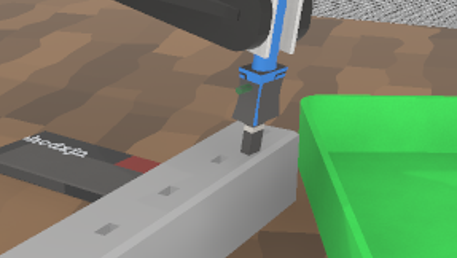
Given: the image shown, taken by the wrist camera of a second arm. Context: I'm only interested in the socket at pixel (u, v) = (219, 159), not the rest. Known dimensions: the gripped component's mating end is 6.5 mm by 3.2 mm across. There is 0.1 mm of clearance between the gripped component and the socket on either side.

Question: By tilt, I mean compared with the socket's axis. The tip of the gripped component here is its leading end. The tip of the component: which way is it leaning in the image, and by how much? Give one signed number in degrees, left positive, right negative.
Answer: 7°
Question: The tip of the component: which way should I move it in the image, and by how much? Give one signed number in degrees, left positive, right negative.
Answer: -7°
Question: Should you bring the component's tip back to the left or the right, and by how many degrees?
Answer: The right, 7°
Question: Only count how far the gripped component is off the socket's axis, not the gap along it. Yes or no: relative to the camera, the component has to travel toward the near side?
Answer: Yes
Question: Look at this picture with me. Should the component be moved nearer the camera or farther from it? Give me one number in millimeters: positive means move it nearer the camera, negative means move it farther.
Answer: +6.3 mm
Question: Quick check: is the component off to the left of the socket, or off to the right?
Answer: It's off to the right.
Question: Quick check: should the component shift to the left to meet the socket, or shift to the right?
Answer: It should shift to the left.
